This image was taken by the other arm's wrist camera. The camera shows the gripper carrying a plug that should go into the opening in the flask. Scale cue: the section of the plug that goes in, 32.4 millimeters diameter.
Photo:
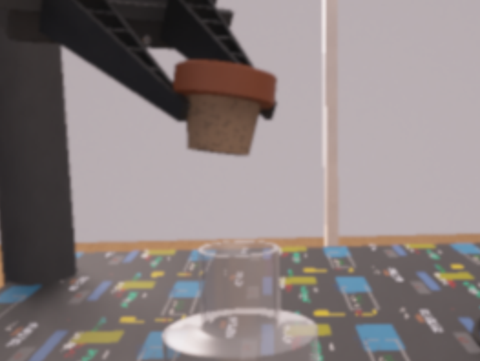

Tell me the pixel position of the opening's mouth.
[238, 248]
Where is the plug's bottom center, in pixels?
[218, 152]
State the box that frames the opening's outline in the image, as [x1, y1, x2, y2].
[201, 241, 274, 255]
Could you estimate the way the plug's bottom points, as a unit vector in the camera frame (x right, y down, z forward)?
[-0.11, 0.99, 0.05]
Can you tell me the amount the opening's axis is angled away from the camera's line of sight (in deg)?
79°
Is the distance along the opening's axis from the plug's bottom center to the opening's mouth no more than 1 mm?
no
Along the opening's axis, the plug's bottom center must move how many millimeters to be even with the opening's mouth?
44 mm
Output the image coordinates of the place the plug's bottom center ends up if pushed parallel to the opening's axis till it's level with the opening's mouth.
[221, 248]
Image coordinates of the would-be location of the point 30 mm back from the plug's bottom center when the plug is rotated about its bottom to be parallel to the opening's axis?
[216, 84]
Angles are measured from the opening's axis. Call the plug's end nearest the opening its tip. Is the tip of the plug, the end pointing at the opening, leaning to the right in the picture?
No
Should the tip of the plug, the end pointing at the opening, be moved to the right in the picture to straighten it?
Yes
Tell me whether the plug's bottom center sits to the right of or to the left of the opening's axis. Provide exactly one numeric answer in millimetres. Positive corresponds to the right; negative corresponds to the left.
-8
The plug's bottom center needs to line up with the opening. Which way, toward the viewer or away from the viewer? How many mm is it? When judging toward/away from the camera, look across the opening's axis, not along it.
Unclear from this view: somewhere between 6 mm toward and 12 mm away. I'd look again from closer, or from another side.
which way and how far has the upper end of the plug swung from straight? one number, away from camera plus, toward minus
+6°
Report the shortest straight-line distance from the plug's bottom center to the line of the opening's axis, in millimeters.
8 mm
